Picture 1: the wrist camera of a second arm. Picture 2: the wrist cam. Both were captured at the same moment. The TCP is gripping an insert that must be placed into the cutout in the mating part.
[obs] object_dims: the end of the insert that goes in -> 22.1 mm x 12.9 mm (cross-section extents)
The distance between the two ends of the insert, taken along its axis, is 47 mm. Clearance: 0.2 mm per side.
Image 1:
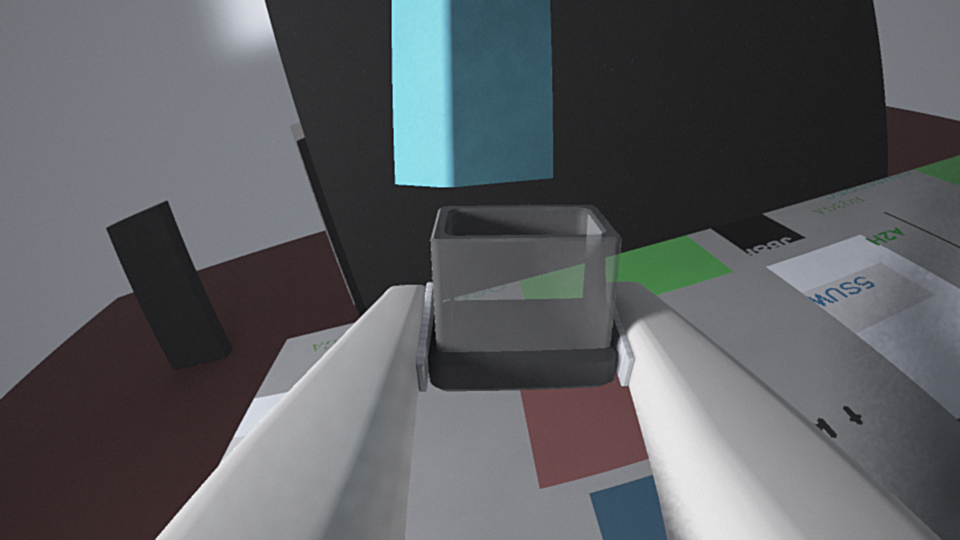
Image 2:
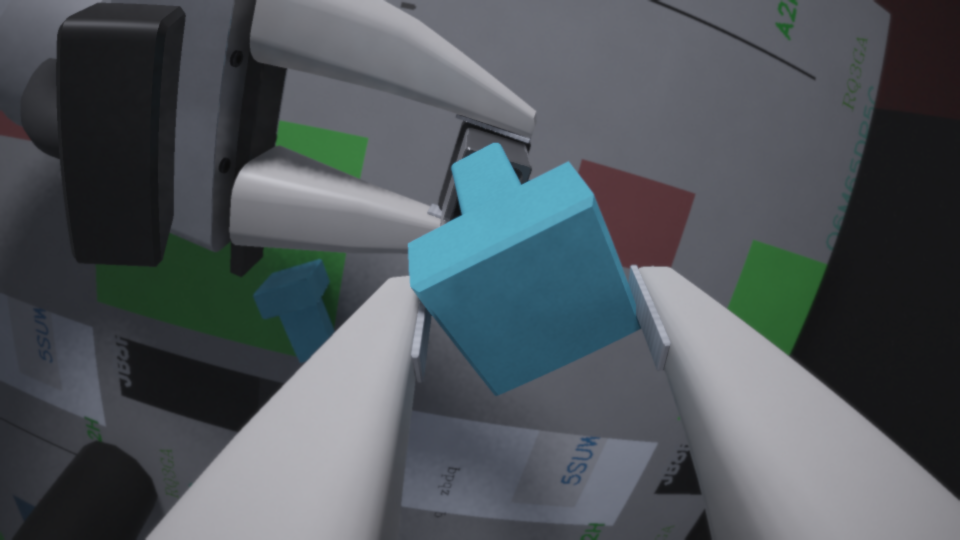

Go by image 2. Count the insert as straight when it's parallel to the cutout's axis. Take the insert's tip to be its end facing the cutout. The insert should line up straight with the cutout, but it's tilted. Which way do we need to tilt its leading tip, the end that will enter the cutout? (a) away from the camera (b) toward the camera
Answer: a

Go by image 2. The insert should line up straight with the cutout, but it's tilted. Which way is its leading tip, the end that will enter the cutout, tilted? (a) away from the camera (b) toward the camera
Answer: b

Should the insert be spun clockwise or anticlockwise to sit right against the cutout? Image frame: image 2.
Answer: clockwise

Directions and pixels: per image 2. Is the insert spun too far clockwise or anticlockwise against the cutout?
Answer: anticlockwise

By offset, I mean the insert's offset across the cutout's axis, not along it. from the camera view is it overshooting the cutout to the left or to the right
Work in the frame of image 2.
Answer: to the right

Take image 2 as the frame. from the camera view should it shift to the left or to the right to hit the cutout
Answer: to the left

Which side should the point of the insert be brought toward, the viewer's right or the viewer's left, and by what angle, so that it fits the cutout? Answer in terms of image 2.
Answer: The viewer's right, 8°

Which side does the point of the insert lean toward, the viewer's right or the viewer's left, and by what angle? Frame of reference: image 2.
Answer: The viewer's left, 8°

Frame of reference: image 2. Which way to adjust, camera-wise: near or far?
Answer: Far.

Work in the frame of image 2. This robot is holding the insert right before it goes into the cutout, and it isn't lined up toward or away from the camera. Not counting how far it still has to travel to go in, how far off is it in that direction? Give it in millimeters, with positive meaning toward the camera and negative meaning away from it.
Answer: +6.3 mm

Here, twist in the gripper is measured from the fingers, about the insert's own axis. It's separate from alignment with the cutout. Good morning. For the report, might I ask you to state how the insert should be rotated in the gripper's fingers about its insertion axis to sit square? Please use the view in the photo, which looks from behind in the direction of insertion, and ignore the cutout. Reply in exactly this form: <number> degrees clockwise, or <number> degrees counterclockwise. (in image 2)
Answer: 24 degrees clockwise

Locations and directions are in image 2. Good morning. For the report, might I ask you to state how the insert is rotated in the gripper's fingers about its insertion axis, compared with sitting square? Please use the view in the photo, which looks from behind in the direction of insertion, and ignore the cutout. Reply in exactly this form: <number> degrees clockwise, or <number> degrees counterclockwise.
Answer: 24 degrees counterclockwise

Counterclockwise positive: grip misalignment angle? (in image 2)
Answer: +24°
